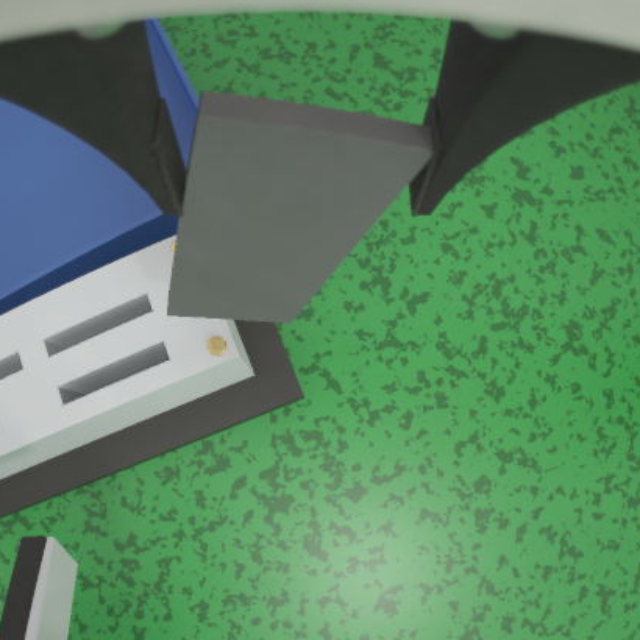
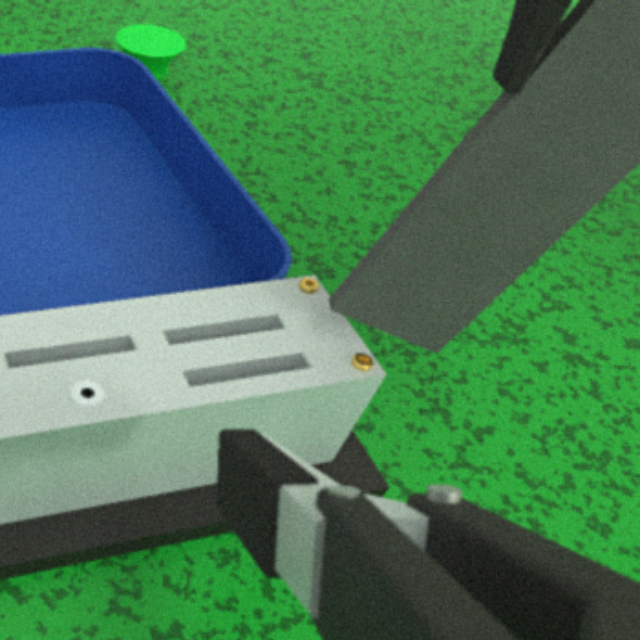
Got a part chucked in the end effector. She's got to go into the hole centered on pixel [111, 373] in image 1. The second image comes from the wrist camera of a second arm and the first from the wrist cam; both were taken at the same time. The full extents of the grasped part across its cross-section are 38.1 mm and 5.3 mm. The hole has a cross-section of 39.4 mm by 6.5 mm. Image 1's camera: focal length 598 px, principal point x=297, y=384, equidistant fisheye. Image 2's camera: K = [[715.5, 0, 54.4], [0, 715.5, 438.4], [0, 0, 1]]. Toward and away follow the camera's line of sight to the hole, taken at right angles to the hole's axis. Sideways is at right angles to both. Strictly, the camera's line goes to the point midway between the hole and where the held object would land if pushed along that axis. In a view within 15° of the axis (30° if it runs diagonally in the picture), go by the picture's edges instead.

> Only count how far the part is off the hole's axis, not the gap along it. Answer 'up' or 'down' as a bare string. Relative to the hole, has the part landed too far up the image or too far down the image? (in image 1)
up

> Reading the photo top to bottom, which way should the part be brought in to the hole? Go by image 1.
Toward the bottom
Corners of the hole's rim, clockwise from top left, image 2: x=182, y=369, x=301, y=351, x=311, y=366, x=190, y=385

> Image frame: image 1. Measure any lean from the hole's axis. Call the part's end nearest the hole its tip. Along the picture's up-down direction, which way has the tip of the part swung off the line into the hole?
Downward

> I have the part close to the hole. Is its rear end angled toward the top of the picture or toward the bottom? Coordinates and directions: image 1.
Top
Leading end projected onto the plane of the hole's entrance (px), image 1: x=233, y=316
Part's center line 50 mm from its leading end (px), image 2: x=517, y=185
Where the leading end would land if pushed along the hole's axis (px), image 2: x=372, y=344

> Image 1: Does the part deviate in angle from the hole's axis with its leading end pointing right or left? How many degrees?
Left, 16.5°

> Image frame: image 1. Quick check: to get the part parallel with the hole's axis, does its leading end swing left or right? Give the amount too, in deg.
Right, 16.5°
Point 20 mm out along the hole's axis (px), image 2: x=267, y=317
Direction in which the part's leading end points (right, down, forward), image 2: [-0.35, 0.60, 0.71]
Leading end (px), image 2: x=382, y=327

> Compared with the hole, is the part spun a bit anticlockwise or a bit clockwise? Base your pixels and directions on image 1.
clockwise

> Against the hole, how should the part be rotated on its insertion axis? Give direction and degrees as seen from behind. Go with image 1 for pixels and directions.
Anticlockwise 21.9°
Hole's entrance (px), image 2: x=247, y=367
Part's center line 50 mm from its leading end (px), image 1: x=261, y=244
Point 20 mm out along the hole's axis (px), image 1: x=88, y=363

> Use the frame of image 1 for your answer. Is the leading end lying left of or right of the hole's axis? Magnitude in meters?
Right, 0.0398 m
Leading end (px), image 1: x=229, y=311

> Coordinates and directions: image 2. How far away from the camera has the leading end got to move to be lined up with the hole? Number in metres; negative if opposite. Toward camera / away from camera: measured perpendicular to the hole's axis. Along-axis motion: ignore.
-0.0318
